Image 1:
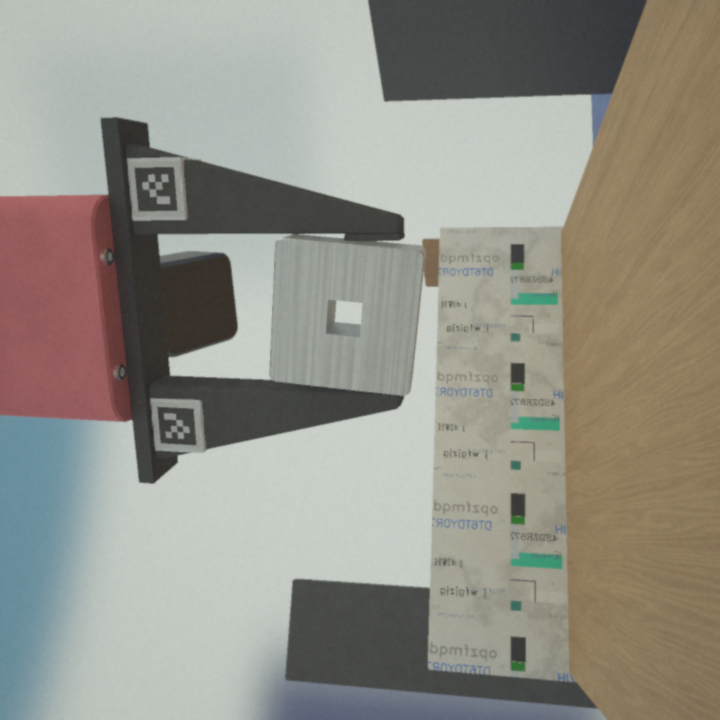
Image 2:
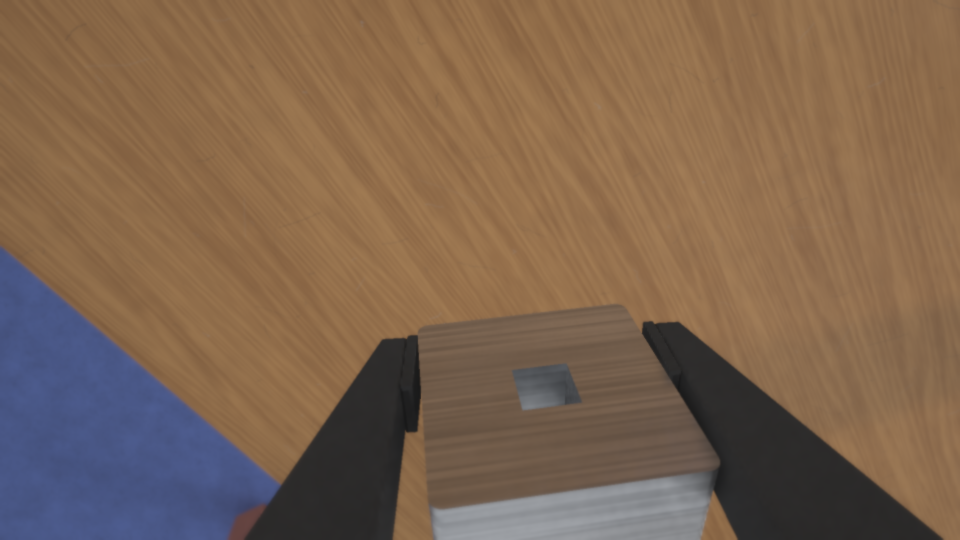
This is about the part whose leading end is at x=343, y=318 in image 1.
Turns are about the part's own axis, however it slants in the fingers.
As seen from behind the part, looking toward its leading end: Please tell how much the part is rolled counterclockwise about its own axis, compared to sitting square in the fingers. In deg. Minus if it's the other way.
5
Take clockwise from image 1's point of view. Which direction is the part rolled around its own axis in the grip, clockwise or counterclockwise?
Clockwise
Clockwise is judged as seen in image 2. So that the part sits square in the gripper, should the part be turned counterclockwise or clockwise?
Clockwise
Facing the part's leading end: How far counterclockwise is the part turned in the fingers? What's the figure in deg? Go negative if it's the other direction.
-5
